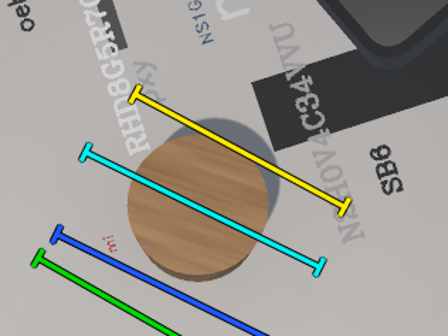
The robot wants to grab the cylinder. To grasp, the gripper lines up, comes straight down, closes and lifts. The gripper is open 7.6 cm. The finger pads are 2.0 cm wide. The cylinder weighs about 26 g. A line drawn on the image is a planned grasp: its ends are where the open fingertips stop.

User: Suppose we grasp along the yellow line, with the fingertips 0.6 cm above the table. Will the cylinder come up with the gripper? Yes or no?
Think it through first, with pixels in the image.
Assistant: Open fingertips: (135, 94) and (344, 207)
Way in: clear.
The fingers overlap it by 2.8 cm from their tips.
They only catch its edge, so the first finger pushes it aside.
Answer: No
